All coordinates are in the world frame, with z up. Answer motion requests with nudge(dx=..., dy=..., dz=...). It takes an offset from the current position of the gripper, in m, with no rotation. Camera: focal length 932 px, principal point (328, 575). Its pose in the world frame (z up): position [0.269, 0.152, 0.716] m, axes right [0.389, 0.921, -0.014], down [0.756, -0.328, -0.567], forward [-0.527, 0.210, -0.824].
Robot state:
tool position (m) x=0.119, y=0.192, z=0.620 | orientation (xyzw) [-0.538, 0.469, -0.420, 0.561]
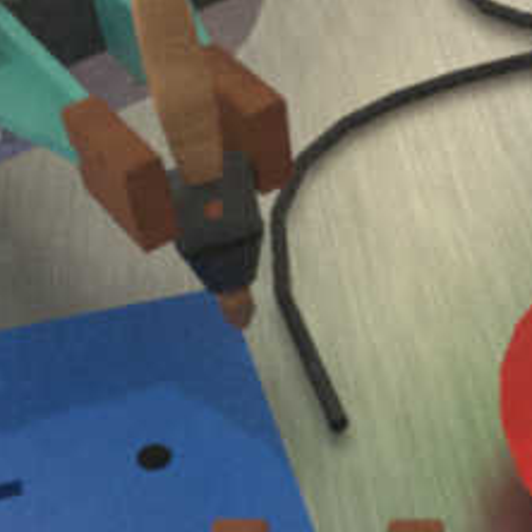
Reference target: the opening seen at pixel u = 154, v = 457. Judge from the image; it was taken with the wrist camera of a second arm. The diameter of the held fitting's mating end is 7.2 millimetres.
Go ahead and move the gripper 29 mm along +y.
nudge(dx=0.000, dy=0.029, dz=0.000)

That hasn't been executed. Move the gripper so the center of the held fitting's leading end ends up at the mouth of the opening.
nudge(dx=0.008, dy=-0.026, dz=-0.023)
